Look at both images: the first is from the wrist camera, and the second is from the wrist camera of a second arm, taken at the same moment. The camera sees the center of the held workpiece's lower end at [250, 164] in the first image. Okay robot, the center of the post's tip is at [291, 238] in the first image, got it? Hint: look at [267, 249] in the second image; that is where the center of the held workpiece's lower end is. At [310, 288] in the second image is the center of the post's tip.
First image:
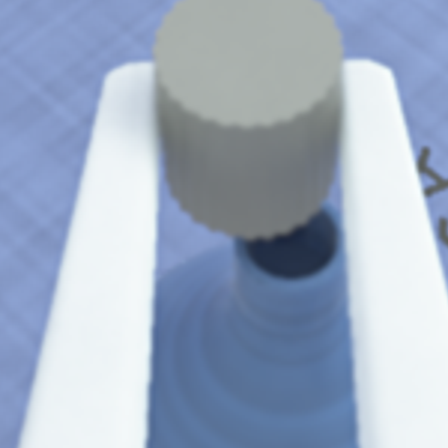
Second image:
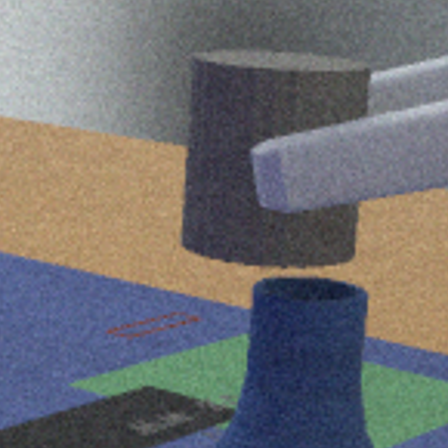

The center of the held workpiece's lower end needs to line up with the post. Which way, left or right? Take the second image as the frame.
right
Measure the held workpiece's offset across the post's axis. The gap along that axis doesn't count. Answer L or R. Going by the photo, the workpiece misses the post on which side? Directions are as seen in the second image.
L
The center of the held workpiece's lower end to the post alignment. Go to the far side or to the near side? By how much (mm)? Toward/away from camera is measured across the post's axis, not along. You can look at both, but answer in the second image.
5.1 mm to the far side
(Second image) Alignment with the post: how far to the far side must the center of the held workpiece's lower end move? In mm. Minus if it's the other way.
5.1
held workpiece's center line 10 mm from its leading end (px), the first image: [249, 104]
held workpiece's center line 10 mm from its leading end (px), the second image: [274, 147]
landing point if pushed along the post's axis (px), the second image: [263, 296]
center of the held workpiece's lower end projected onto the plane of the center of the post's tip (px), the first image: [250, 191]
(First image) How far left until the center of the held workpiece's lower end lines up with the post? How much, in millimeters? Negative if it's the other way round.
-4.0
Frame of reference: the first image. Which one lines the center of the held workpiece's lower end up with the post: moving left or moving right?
right
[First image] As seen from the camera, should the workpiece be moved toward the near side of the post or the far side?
near
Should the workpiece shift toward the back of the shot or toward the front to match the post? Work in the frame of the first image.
Toward the front
